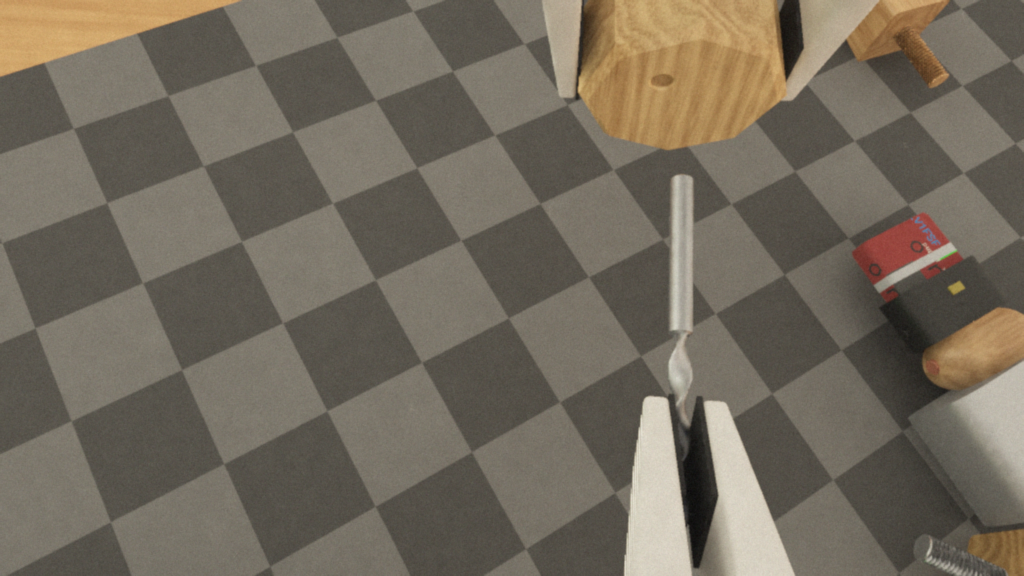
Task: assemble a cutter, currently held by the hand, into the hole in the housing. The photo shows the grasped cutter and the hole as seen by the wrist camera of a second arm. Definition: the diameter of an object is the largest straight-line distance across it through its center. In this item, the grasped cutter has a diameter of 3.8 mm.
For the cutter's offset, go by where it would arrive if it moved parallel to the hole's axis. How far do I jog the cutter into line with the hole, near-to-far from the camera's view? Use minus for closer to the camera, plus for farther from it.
+5.6 mm
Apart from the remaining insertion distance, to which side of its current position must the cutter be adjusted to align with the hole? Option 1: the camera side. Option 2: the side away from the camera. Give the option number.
2
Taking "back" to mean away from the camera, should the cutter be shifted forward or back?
back
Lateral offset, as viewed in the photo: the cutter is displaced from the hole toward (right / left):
Right
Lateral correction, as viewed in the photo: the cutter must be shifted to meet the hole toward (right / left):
Left
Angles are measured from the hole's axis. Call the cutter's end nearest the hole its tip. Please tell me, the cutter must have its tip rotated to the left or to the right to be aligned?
To the left.
